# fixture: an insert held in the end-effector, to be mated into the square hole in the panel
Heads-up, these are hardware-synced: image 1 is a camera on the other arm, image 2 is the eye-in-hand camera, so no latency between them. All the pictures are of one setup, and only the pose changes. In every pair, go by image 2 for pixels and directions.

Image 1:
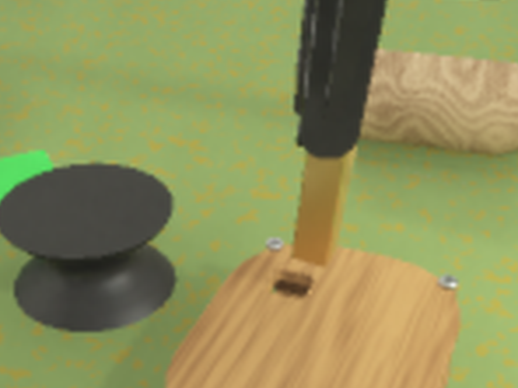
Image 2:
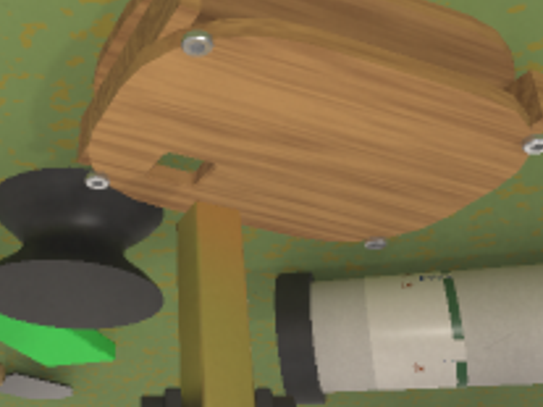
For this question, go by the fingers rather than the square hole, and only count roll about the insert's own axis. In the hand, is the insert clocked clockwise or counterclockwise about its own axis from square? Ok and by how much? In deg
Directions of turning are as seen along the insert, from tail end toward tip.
clockwise, 22.2°
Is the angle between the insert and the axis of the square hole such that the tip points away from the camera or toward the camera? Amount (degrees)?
away, 4.5°
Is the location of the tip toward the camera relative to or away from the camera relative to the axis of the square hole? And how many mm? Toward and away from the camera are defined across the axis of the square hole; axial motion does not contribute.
toward, 4.1 mm
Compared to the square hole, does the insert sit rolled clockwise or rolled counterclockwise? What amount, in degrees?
clockwise, 0.1°
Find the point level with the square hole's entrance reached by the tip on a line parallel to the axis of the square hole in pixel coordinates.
(207, 159)

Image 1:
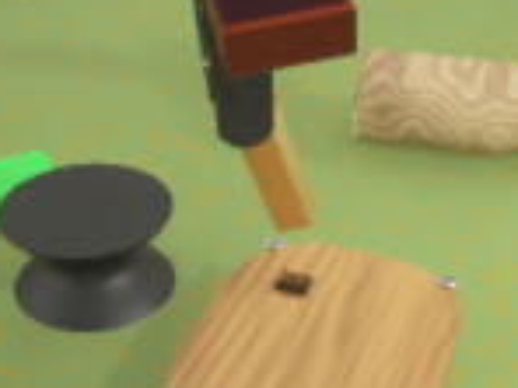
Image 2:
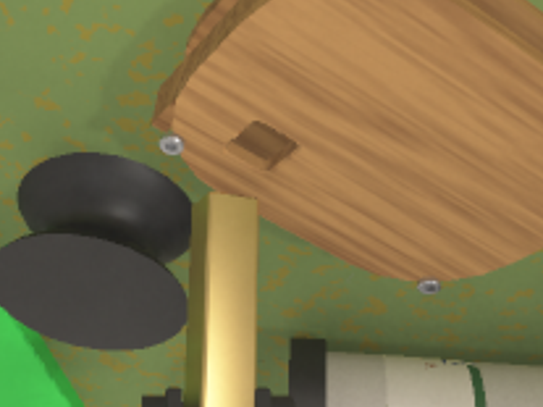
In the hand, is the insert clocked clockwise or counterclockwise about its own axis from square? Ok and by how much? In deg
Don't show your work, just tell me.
clockwise, 16.9°
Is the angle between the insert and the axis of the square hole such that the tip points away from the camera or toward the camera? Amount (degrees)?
toward, 21.6°
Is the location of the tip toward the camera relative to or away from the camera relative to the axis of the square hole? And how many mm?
toward, 2.0 mm
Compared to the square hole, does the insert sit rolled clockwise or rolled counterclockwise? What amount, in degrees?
counterclockwise, 12.3°
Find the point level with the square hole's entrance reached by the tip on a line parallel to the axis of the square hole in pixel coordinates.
(232, 137)

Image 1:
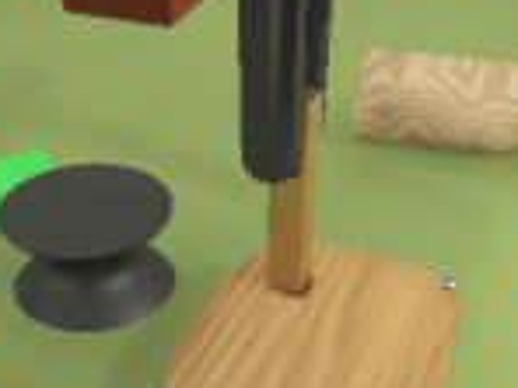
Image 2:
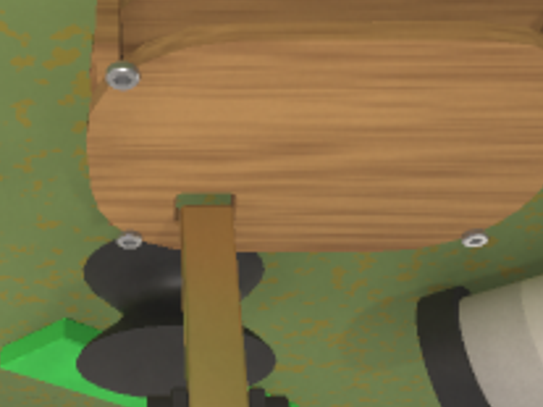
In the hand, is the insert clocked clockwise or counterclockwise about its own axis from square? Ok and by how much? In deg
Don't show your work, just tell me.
0.0°
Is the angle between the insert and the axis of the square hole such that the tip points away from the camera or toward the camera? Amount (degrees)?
away, 0.3°
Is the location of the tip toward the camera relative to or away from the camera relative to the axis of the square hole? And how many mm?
away, 0.4 mm
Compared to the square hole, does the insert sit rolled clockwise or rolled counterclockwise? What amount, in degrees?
0.0°
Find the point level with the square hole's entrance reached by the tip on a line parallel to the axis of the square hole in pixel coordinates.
(205, 211)

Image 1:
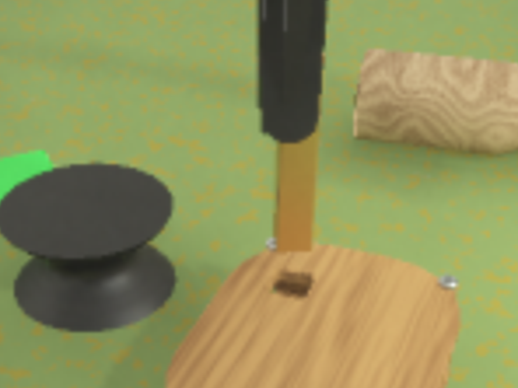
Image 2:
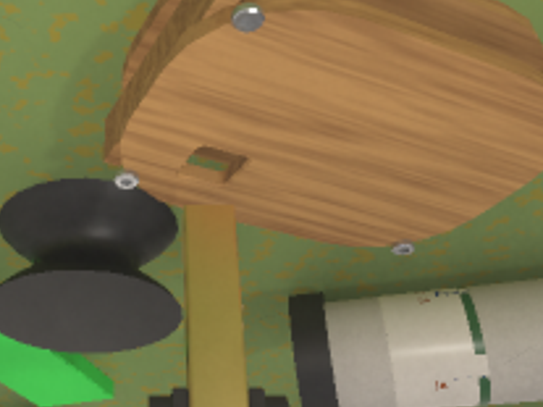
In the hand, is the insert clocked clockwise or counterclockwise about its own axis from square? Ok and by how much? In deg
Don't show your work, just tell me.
0.0°
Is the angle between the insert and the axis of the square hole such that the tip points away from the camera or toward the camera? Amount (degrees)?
0.0°
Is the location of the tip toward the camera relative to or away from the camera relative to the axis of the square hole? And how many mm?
toward, 0.4 mm
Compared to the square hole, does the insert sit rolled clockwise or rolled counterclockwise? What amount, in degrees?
counterclockwise, 24.0°
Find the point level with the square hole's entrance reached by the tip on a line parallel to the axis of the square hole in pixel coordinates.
(205, 166)

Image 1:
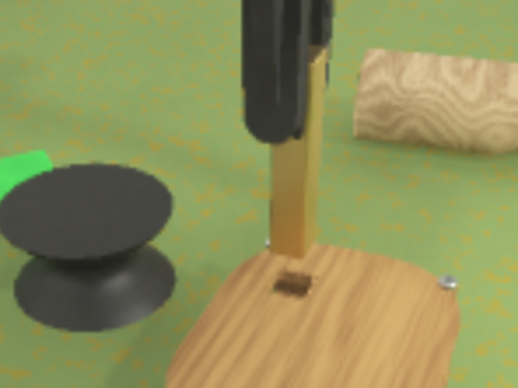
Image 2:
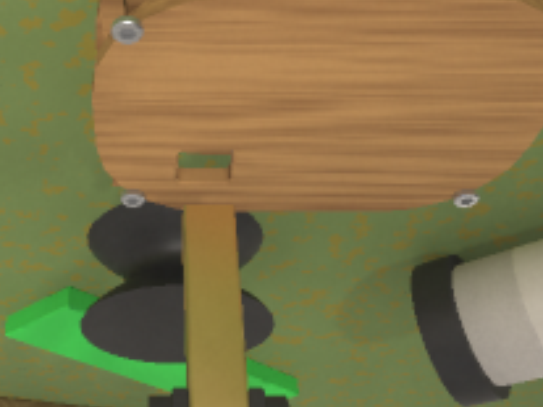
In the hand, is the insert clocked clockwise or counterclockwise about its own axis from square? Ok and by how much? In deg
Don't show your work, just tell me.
0.0°
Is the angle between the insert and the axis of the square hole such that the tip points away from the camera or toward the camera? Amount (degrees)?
0.0°
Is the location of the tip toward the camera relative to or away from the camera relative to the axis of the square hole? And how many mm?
0.0 mm
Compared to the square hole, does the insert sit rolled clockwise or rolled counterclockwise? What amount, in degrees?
0.0°
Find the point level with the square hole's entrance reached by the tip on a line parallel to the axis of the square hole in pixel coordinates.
(205, 168)

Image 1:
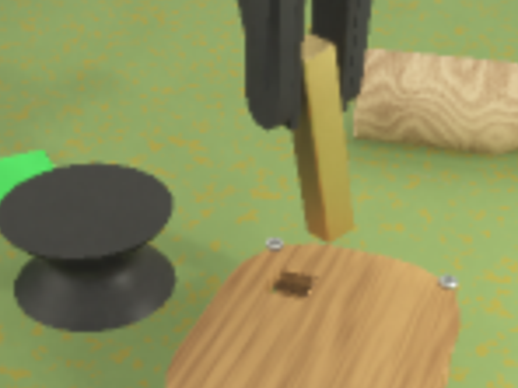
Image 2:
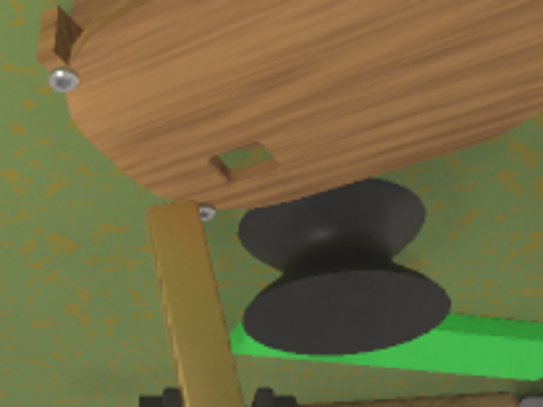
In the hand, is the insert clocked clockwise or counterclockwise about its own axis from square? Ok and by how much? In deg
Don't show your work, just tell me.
clockwise, 0.4°
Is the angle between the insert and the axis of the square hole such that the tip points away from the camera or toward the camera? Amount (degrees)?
toward, 5.1°
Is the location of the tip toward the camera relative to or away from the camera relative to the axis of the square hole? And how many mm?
away, 0.1 mm
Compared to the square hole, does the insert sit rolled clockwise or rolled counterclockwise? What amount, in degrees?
clockwise, 31.4°
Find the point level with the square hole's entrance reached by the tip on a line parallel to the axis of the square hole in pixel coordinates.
(169, 169)
